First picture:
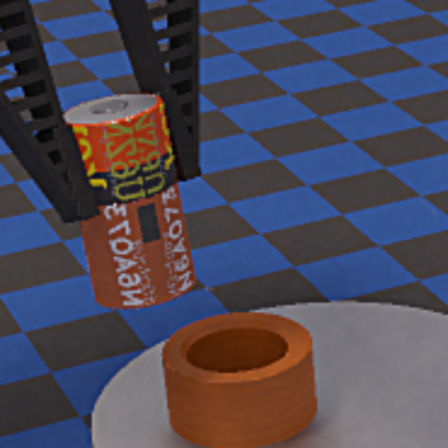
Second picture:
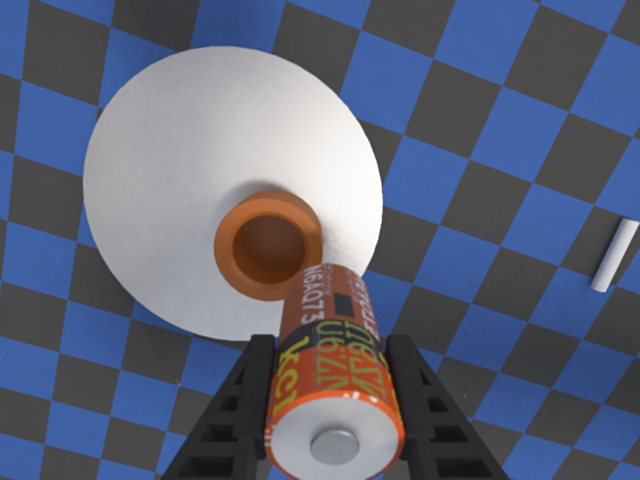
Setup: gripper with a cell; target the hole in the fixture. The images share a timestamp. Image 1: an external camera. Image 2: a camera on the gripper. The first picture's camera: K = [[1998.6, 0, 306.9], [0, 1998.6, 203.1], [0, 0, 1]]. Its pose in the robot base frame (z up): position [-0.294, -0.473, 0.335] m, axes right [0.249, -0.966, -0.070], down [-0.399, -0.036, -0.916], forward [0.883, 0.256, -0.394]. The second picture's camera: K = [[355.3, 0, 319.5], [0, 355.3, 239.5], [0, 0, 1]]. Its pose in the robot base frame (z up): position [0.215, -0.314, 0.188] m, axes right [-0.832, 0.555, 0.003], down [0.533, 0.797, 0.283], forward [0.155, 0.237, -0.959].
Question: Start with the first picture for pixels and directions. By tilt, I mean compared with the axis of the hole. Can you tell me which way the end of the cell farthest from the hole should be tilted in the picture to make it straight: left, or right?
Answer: Right

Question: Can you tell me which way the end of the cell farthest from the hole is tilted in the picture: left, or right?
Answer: Left

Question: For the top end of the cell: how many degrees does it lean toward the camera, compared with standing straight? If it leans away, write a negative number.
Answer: -5°

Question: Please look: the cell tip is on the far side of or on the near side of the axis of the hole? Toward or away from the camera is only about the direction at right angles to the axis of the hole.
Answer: Near side

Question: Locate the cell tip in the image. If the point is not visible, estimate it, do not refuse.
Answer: (145, 289)

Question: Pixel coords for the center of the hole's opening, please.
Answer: (236, 345)

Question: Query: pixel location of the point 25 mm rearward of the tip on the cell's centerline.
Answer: (131, 216)

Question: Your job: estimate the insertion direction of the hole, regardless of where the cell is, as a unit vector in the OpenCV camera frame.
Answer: [0.07, 0.92, 0.39]

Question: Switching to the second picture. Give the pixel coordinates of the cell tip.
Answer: (326, 300)

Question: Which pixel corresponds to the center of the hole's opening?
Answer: (268, 252)

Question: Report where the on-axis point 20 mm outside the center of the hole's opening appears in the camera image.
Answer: (261, 267)

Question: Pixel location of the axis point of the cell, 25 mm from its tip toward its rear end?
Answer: (328, 342)

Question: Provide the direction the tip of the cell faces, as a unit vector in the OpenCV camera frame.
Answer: [-0.01, -0.40, 0.92]

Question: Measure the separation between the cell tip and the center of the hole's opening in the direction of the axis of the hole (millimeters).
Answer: 27

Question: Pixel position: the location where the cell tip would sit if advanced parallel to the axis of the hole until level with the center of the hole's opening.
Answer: (325, 274)

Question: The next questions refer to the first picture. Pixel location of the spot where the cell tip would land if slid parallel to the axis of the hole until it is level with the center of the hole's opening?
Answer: (154, 363)

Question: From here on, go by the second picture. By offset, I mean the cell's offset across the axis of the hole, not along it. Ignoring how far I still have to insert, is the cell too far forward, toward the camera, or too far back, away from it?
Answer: It's too far back.

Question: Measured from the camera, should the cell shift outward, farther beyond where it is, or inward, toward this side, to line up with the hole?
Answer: Inward
